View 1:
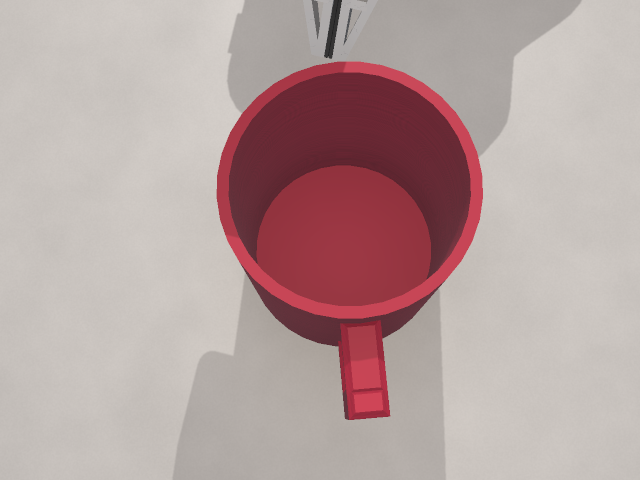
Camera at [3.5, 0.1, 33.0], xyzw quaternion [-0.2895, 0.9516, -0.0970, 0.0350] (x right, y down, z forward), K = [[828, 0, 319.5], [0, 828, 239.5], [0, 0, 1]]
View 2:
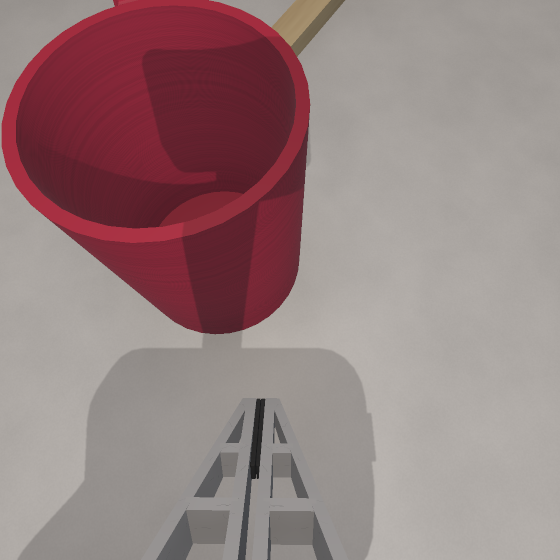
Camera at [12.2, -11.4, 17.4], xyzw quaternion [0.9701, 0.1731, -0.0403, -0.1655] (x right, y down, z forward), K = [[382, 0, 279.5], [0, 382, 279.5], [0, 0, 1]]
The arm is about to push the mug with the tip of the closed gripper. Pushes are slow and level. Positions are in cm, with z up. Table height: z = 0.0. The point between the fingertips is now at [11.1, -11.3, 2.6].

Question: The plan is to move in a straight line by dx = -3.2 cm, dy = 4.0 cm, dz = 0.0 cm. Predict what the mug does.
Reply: It slides along with almost no turn.

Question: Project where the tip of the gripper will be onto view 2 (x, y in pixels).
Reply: [223, 279]

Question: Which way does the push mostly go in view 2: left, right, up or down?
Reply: up
